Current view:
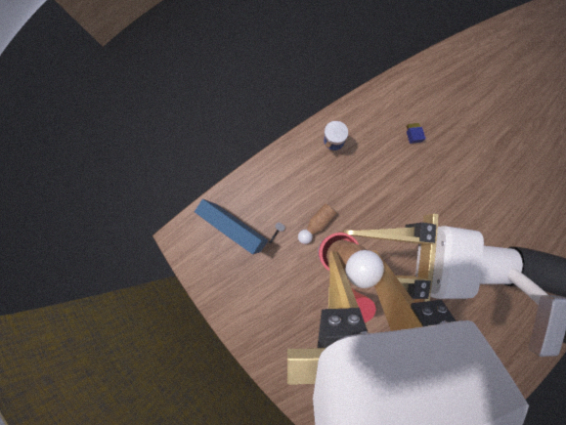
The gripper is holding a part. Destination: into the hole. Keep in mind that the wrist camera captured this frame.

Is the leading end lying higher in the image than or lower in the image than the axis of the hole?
lower
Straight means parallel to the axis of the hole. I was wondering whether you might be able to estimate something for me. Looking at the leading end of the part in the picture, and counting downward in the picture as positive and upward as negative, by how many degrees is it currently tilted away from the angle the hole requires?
-5.9°
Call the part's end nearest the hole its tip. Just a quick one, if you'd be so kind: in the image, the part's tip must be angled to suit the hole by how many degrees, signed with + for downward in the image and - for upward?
+5.9°
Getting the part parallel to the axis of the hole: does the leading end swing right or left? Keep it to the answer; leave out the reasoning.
right
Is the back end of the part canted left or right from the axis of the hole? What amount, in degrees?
5.6° right
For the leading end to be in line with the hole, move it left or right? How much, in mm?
1.2 mm left
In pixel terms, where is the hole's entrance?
(340, 253)
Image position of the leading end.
(342, 255)
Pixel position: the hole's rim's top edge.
(340, 234)
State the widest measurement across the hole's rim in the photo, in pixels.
37
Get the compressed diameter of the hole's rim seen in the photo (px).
36
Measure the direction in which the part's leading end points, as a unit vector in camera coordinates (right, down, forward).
[-0.05, 0.01, 1.00]
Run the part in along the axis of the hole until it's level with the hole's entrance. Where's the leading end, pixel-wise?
(341, 255)
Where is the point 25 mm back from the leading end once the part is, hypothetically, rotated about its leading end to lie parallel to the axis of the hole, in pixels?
(346, 256)
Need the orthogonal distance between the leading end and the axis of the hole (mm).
2.0
